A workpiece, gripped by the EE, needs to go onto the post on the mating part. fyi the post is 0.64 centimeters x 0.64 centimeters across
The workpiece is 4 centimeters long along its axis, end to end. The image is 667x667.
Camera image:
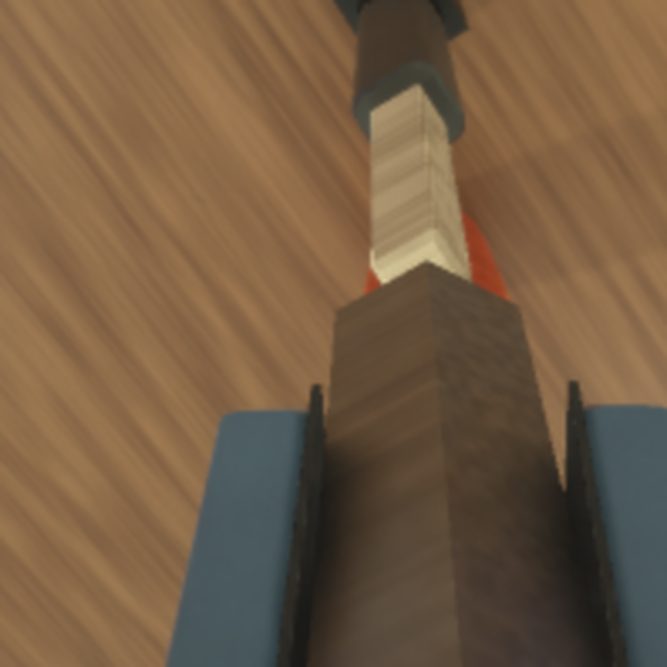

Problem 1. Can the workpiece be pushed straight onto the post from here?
Yes. It's lined up and straight, so guide it straight on.
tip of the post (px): (422, 279)
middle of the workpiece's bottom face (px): (428, 353)
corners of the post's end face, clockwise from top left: (377, 270), (433, 238), (466, 289), (411, 320)
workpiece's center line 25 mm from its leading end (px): (449, 640)
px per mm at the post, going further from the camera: 11.2
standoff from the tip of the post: 10.9 mm
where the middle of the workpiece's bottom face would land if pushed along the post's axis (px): (421, 278)
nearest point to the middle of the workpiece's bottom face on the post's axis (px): (428, 354)
